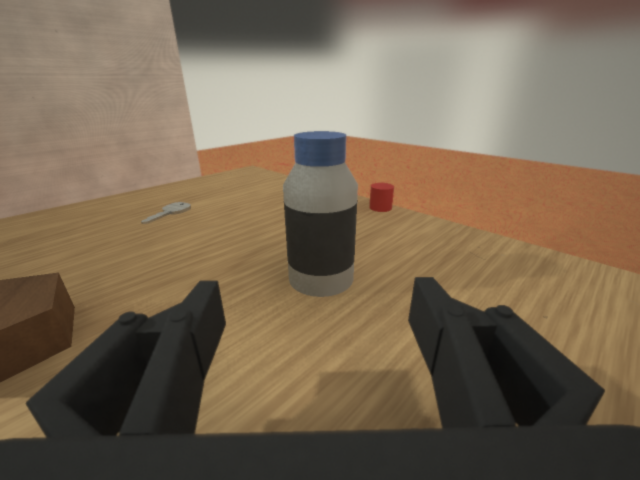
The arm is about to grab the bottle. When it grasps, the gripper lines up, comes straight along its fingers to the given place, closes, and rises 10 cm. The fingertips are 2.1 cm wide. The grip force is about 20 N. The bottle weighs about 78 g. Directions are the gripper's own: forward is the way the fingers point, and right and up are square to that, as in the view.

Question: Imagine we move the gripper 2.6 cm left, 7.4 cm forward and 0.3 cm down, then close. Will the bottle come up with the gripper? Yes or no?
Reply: No

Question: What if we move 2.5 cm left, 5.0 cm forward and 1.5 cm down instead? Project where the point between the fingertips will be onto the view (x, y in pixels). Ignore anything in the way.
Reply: [271, 267]

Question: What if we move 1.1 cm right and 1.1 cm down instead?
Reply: [344, 323]

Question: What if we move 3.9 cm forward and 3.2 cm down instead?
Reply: [317, 304]

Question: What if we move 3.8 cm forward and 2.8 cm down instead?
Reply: [317, 298]

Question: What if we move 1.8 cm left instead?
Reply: [270, 302]

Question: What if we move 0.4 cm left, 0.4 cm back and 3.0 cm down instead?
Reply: [308, 366]
